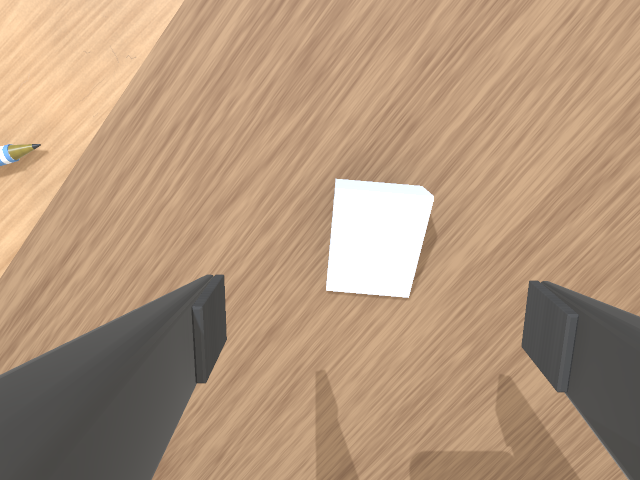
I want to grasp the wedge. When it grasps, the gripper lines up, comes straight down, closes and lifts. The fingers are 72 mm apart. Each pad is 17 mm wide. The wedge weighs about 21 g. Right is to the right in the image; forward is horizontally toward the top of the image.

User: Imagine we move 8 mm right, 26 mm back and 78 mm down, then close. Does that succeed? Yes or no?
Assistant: No
